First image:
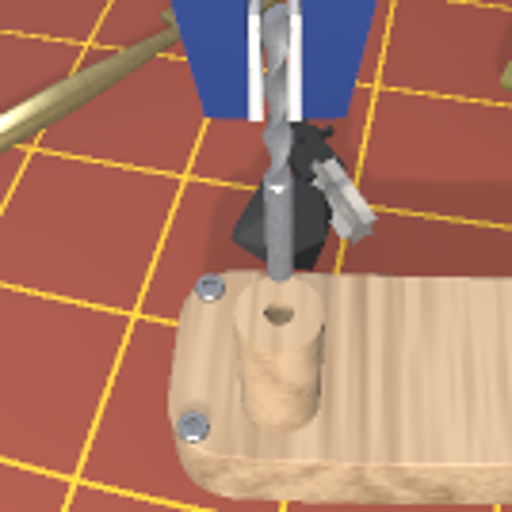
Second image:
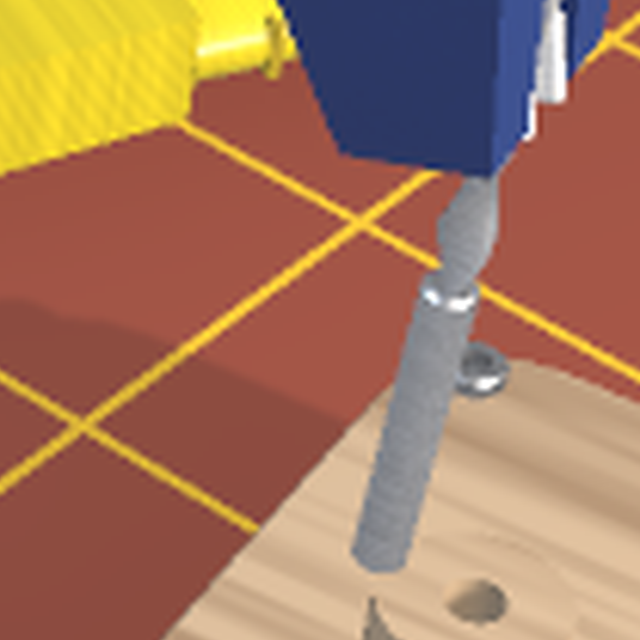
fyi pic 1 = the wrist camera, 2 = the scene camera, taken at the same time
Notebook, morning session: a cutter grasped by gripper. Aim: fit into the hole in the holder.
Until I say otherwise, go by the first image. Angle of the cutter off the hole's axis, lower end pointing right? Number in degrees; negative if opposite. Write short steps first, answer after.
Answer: Lower end at x=280, y=273
50 mm back along its center line: x=275, y=62
If it were straight, that would be at x=277, y=48
The difference has a component of 2.2 px left
At about 8.08 px/mm, that's 2.2 / 8.08 = 0.3 mm
Its upper end leans asin(0.3 / 50) = 0° that way
Final answer: 0
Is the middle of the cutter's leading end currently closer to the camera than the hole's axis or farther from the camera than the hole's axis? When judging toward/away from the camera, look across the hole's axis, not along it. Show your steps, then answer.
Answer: The first image: lower end at x=280, y=273, hole at x=279, y=312
The second image: lower end at x=378, y=558, hole at x=475, y=600
Let g be the gap along the axis, d the offset away from the first image's camera, and s the offset to the right in the first image
s ≈ 0.2 mm
In the first image it looks 6.6 mm out along the axis: 0.53 g + 0.85 d = 6.6
In the second image it looks 1.6 mm out along the axis: 0.74 g + 0.17 d + 0.65 s = 1.6
Solving: g = 0.2 mm, d = 7.6 mm
Final answer: Farther
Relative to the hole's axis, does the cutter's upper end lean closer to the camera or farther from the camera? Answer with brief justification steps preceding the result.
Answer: If it were straight, the cutter would be seen about 34° from end-on
It's seen about 31° from end-on
Its upper end leans 34 - 31 = 3° closer to the camera, so its lower end points farther from the camera
Final answer: Closer
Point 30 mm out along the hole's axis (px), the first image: x=277, y=196
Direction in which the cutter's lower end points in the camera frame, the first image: [0.00, 0.71, 0.71]
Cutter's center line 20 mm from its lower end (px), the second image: x=433, y=352
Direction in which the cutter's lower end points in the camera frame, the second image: [-0.07, 0.70, 0.71]
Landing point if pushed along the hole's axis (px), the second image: x=377, y=560
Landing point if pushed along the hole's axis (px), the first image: x=280, y=273
